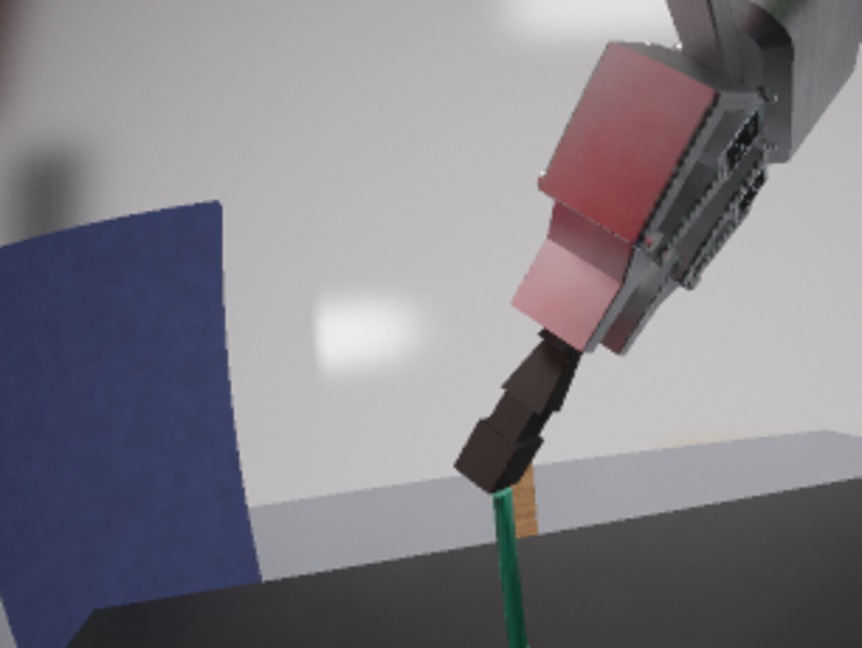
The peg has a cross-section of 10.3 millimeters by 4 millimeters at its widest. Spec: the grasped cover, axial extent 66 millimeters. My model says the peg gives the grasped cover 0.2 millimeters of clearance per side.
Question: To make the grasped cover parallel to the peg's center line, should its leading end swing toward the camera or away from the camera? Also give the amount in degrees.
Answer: Toward, 14°
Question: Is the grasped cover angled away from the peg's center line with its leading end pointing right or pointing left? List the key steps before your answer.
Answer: Leading end at [486, 475]
30 mm back along its center line: [541, 382]
If it were straight, that would be at [478, 365]
The difference has a component of 60.9 px right
At about 3.79 px/mm, that's 60.9 / 3.79 = 16.1 mm
Its tail end leans asin(16.1 / 30) = 32° that way, so its leading end points left
=> Left
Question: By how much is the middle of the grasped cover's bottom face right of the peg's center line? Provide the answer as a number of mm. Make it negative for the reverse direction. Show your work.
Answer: Leading end at [486, 475], peg at [502, 491]
Gap along the axis ≈ 4.9 mm
Pushed straight on, it lands at [488, 492]
Its miss has a component of 13.8 px left
Scale that way ≈ 3.61 px/mm
Offset = 13.8 / 3.61 = 3.8 mm
=> -3.8
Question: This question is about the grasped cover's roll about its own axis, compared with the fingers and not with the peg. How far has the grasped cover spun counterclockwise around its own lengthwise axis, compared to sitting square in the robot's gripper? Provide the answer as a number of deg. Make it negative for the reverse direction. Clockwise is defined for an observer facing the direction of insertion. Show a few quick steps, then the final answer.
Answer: Across its leading end, its midline runs from [468, 461] to [505, 489]
Square in the fingers, that would run from [468, 461] to [505, 489]
So it's rolled about 0°
=> 0
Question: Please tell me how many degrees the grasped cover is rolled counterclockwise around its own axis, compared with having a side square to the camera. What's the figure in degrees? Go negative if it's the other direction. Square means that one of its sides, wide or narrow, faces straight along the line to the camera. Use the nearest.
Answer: -17
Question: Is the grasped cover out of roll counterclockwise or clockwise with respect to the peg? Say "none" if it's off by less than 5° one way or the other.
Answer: Clockwise
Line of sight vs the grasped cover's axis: 68°
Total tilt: 35°
